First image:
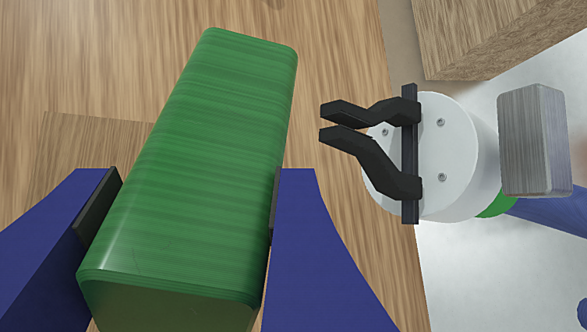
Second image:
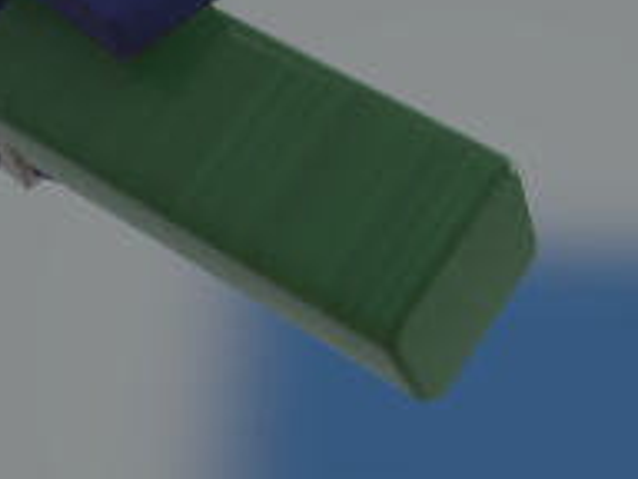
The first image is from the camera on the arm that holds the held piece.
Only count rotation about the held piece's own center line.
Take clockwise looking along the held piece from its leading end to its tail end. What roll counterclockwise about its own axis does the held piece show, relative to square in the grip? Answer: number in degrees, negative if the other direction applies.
15
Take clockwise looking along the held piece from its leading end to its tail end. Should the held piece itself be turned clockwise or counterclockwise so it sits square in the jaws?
Clockwise
